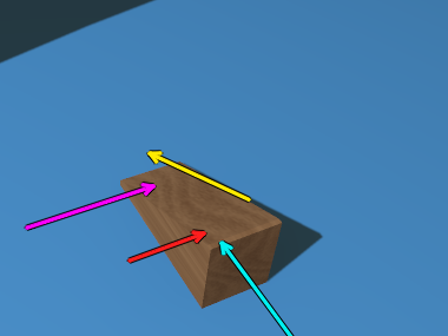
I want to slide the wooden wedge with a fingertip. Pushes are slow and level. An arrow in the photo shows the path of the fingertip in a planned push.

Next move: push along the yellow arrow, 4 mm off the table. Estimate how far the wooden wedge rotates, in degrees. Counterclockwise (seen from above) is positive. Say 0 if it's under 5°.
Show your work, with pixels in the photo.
The push goes from (248, 199) to (149, 153).
In the photo, it goes mostly left.
The center of mass is at (204, 228). Projected to the push's height, it's at (202, 240).
The push's line passes above the center of mass.
Pushing left, above the center of mass, turns it counterclockwise.
Answer: 15
